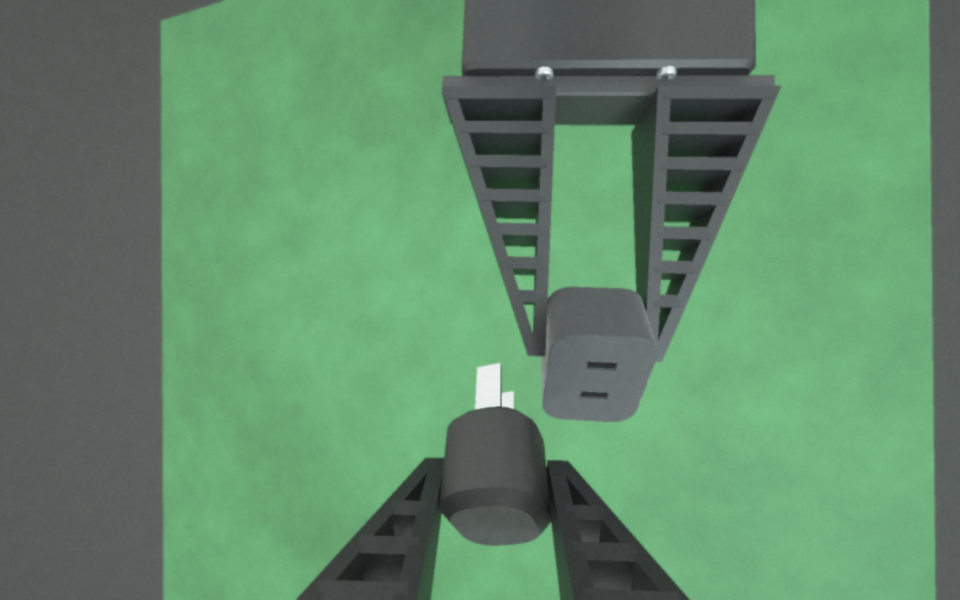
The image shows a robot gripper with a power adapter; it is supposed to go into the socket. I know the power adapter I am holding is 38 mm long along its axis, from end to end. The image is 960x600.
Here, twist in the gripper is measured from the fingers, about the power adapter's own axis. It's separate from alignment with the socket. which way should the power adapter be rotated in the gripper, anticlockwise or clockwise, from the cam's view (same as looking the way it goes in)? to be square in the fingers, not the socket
clockwise
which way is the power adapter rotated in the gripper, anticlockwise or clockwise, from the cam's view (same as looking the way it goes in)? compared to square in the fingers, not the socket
anticlockwise
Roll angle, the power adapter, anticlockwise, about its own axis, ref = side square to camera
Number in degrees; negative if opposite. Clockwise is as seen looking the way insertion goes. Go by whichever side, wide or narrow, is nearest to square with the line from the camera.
+18
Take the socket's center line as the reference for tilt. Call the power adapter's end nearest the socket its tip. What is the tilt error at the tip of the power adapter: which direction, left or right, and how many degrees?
Left, 3°
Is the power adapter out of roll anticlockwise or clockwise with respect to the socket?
anticlockwise
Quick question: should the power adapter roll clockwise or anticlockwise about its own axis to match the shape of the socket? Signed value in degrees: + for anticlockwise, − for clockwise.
-18
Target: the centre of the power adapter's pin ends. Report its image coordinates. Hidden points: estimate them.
(496, 380)
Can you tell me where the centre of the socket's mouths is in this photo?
(597, 381)
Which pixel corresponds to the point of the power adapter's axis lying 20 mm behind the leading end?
(496, 446)
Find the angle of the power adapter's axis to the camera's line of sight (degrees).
52
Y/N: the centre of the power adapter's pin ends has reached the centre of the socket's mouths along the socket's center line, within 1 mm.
yes
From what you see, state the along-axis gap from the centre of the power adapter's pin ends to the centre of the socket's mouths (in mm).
1
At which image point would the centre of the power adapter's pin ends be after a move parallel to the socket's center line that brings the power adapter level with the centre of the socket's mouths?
(496, 378)
